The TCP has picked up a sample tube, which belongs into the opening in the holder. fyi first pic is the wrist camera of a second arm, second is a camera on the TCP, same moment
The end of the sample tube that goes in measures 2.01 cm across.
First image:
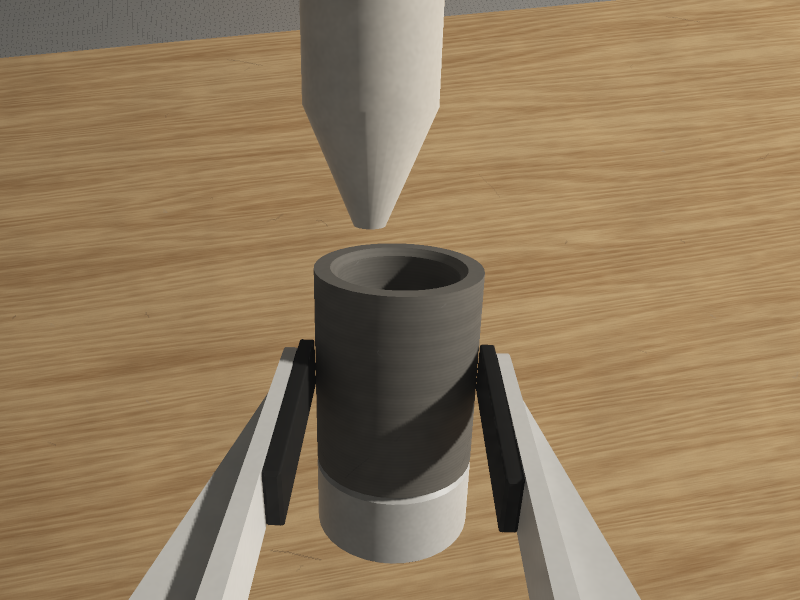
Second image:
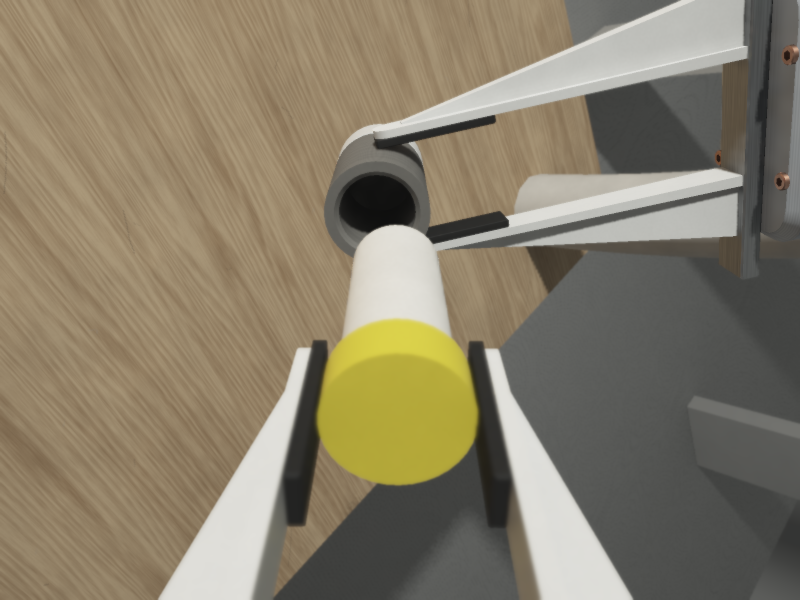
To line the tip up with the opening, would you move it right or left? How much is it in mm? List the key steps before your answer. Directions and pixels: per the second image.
Tip at (395, 239), opening at (377, 214)
Gap along the axis ≈ 8.0 mm
Pushed straight in, it lands at (395, 228)
Its miss has a component of 18.5 px right
Scale that way ≈ 3.74 px/mm
Offset = 18.5 / 3.74 = 4.9 mm
Final answer: 4.9 mm left

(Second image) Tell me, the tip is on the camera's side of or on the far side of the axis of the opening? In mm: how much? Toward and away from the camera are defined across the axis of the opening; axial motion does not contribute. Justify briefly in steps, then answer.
The second image: tip at (395, 239), opening at (377, 214)
The first image: tip at (369, 225), opening at (399, 266)
Let g be the gap along the axis, d the offset away from the second image's camera, and s the offset to the right in the second image
s ≈ 4.9 mm
In the second image it looks 5.9 mm out along the axis: 0.31 g + 0.95 d - 0.04 s = 5.9
In the first image it looks 6.4 mm out along the axis: 0.95 g + 0.07 d - 0.3 s = 6.4
Solving: g = 8.0 mm, d = 3.8 mm
Final answer: 3.8 mm to the far side
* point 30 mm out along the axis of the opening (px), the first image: (405, 76)
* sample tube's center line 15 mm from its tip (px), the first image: (370, 126)
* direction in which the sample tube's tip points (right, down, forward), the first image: [-0.03, 0.93, 0.37]
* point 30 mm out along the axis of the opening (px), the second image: (374, 256)
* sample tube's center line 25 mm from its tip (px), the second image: (396, 278)
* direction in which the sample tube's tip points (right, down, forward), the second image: [-0.01, -0.44, 0.90]
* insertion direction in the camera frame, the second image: [-0.01, -0.44, 0.90]
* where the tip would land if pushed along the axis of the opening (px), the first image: (369, 273)

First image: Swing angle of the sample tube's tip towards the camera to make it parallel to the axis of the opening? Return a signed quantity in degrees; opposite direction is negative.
0

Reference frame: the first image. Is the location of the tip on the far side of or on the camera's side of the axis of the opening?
camera's side

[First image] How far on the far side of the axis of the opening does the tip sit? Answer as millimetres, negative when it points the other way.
-3.8
